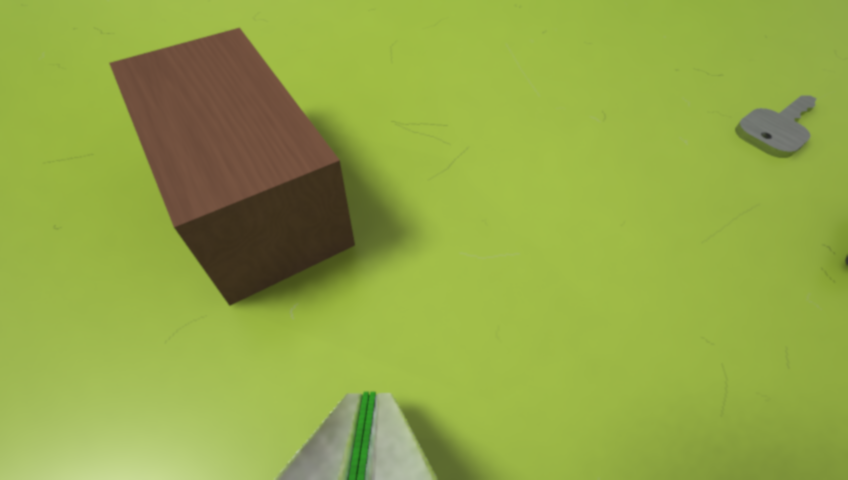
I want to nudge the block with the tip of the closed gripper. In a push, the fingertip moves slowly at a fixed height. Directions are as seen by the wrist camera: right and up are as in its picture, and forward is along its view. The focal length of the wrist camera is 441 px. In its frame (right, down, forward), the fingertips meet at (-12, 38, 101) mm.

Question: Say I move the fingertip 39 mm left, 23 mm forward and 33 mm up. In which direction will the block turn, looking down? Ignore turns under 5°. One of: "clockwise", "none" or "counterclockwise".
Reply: clockwise
